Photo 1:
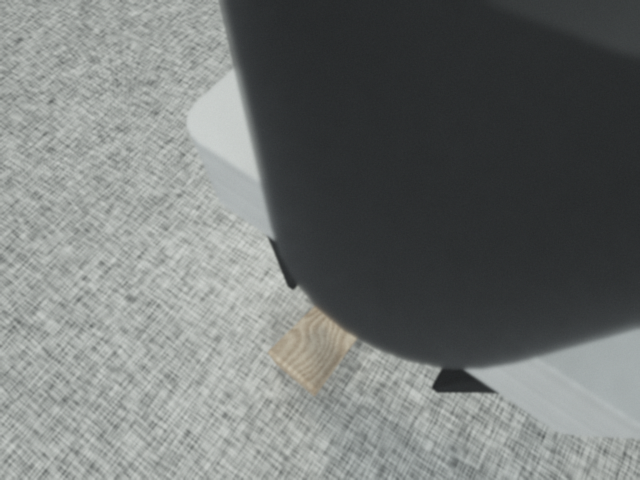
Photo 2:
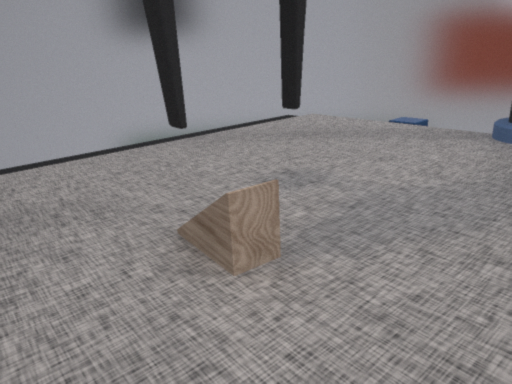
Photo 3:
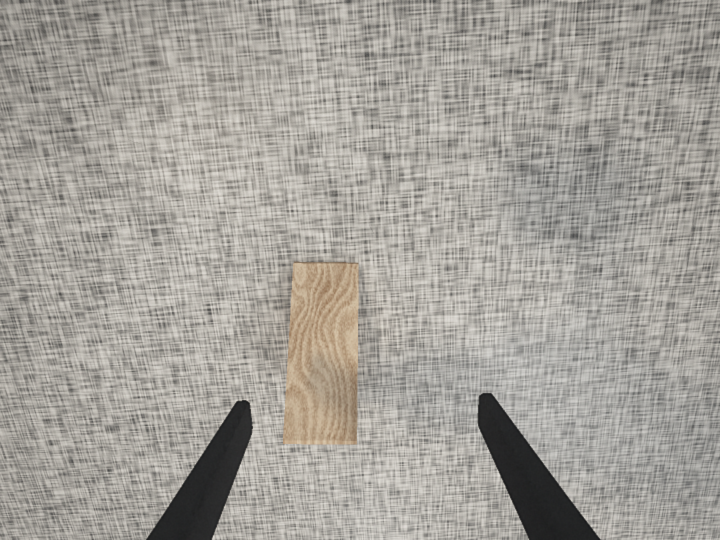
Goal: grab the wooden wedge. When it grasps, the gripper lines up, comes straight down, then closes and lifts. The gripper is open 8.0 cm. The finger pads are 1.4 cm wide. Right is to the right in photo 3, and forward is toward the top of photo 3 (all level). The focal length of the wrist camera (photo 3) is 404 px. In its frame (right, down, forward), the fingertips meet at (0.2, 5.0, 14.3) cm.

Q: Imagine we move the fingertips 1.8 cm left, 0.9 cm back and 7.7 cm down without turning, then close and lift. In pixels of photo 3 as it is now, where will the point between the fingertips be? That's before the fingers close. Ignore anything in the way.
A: (328, 340)

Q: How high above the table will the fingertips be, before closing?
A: 0.2 cm

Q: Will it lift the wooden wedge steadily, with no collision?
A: Yes

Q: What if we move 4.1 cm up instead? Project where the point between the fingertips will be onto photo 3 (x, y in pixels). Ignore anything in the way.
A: (367, 509)
